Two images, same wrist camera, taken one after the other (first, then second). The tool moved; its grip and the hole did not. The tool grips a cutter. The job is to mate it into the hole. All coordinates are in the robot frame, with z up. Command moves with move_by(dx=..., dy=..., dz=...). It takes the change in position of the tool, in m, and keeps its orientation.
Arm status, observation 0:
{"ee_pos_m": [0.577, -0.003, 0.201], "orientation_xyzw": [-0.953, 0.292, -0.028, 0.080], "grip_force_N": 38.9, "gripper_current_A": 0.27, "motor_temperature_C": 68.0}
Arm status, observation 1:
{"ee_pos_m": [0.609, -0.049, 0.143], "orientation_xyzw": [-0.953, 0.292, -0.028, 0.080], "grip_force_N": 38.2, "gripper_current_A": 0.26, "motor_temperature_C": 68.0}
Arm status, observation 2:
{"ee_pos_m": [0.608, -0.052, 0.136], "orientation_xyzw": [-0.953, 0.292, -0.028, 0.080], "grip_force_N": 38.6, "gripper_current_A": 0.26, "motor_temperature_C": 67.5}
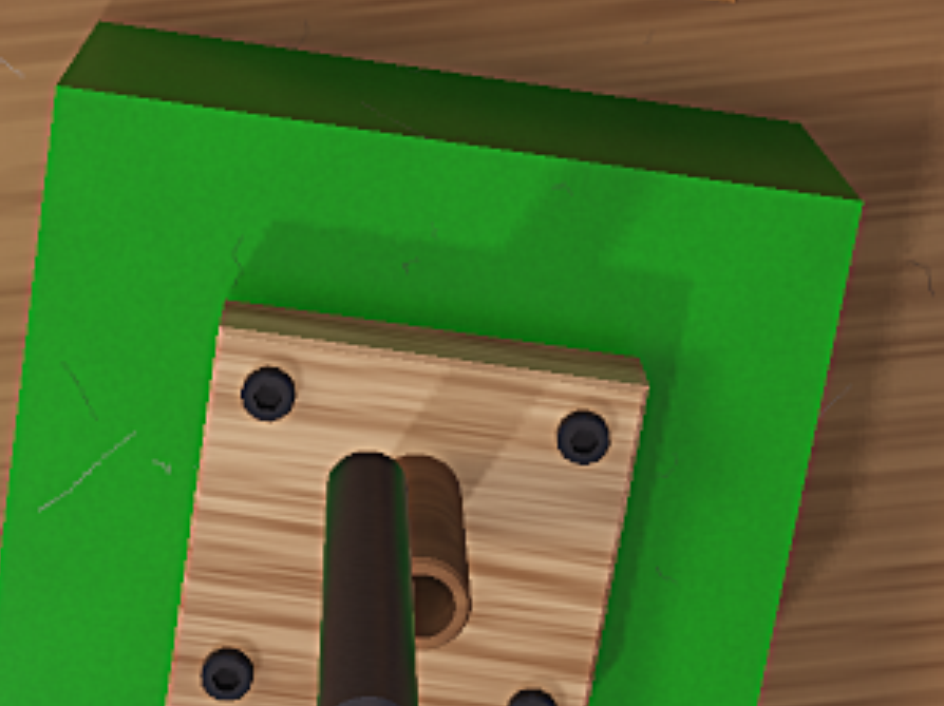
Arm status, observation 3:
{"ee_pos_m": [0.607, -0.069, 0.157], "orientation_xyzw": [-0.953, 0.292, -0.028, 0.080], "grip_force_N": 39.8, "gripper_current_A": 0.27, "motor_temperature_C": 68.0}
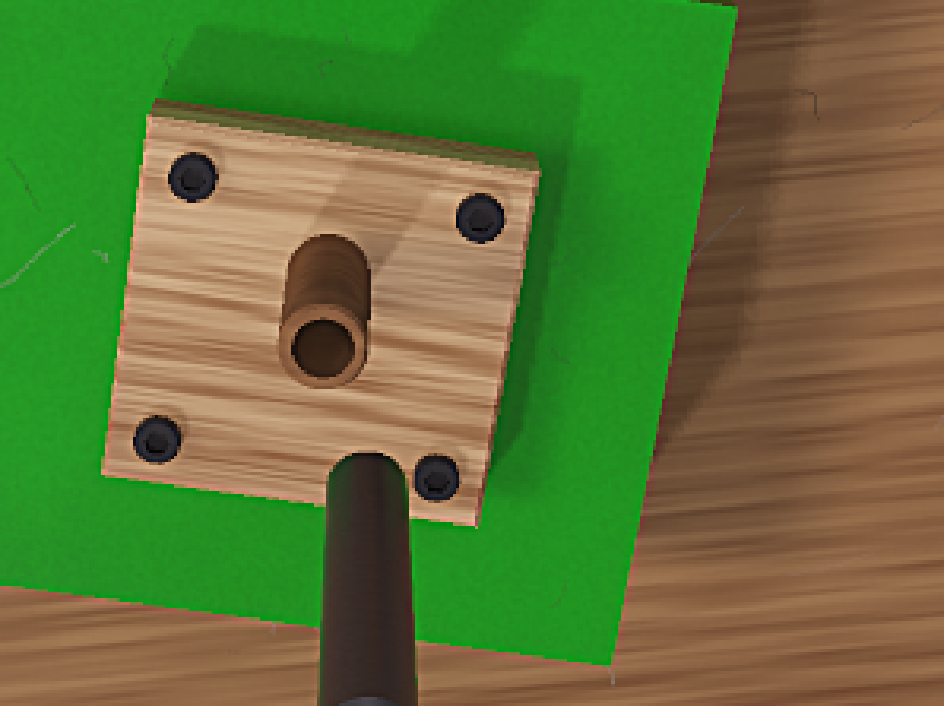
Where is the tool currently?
[0.607, -0.069, 0.157]
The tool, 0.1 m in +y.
move_by(dx=0.000, dy=0.100, dz=0.000)
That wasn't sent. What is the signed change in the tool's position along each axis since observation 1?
[-0.002, -0.020, 0.014]
